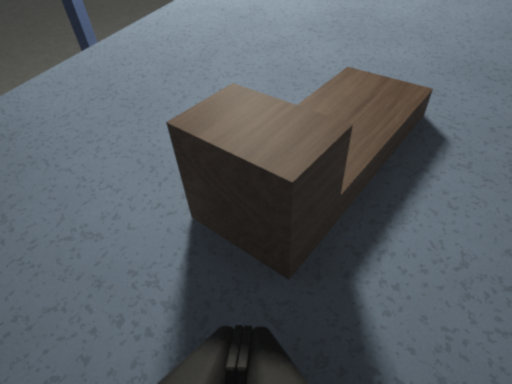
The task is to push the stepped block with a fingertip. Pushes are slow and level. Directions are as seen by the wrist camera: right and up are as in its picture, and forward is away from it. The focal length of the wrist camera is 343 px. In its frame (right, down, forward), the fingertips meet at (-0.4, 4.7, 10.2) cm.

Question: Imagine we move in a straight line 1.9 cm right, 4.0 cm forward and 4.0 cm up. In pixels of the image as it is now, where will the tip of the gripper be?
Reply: (292, 208)

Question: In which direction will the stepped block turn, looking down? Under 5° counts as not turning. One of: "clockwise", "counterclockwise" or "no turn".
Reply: no turn
